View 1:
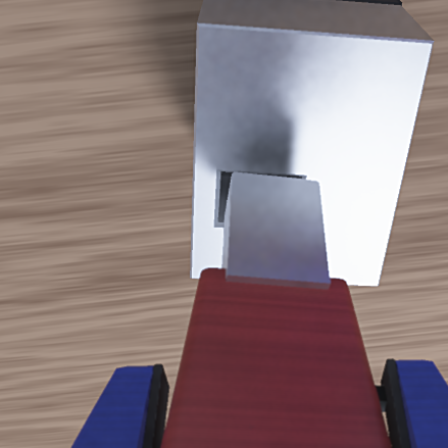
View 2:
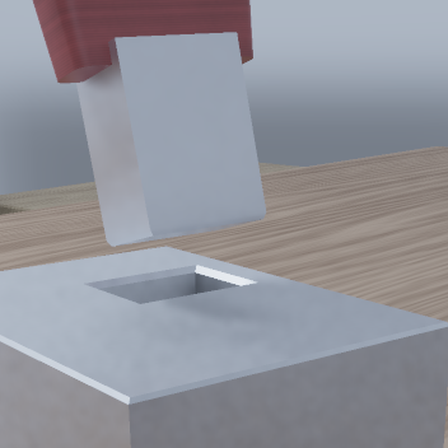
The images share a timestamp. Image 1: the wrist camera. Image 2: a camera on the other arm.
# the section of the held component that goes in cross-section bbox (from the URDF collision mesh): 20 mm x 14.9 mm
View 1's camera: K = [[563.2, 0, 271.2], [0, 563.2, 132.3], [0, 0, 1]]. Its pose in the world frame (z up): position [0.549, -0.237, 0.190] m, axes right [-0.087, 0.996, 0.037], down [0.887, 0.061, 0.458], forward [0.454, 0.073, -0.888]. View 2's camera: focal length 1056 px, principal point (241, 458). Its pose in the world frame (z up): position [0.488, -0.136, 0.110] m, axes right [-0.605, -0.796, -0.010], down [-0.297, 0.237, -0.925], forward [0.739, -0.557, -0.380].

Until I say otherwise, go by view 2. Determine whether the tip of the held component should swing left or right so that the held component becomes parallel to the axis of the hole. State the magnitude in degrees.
Left, 8°

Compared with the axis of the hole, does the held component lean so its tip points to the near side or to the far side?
Near side

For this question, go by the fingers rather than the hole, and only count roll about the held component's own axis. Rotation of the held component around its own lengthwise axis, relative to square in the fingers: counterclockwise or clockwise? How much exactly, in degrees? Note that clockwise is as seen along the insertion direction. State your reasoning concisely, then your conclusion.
Across its tip, its midline runs from (131, 241) to (239, 225)
Square in the fingers, that would run from (137, 240) to (232, 226)
So it's rolled about 10° clockwise
Answer: Clockwise, 10°

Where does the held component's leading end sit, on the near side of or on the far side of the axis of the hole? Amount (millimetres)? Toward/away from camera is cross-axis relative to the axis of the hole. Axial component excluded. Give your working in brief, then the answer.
View 2: tip at (186, 233), hole at (170, 283)
View 1: tip at (270, 196), hole at (259, 201)
Let g be the gap along the axis, d the offset away from view 2's camera, and s the offset to the right in view 2
s ≈ 2.8 mm
In view 2 it looks 7.5 mm out along the axis: 0.97 g + 0.22 d = 7.5
In view 1 it looks 2.7 mm across the axis (right is positive): -0.64 d - 0.77 s = 2.7
Solving: g = 9.5 mm, d = -7.6 mm
Answer: Near side, 7.6 mm

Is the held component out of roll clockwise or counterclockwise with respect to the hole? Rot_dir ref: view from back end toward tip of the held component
Clockwise
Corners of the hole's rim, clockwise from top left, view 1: (220, 173), (302, 178), (296, 228), (217, 224)
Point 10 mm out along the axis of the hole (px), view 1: (260, 225)
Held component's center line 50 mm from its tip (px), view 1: (275, 422)
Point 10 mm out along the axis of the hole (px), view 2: (168, 220)
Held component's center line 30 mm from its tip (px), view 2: (150, 27)
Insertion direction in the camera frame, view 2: [0.01, 0.92, 0.38]
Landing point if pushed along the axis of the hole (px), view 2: (188, 293)
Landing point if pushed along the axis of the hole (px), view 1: (269, 175)
